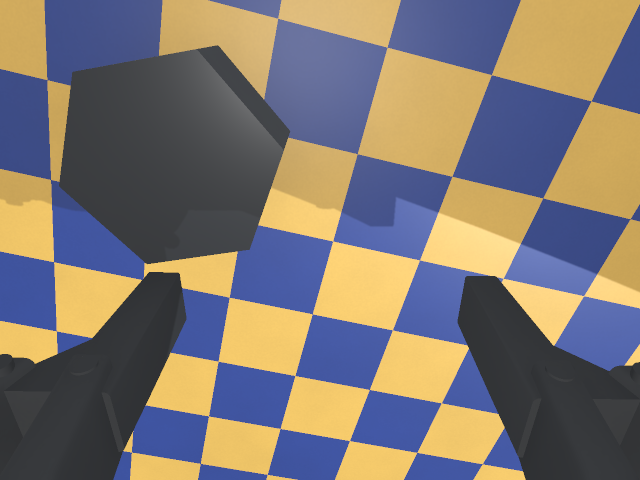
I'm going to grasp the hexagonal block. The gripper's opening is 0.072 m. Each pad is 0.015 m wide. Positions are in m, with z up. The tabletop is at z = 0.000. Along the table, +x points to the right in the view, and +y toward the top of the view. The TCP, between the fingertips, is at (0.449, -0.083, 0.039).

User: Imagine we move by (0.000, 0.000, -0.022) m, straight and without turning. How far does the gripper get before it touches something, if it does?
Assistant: About 0.016 m
